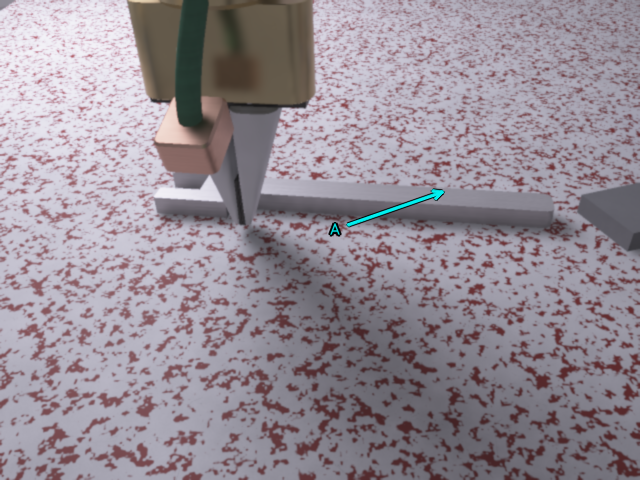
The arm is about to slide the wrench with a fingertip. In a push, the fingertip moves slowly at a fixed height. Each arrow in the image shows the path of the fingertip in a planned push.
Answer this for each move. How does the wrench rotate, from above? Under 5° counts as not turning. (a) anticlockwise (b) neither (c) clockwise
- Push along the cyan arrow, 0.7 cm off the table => a
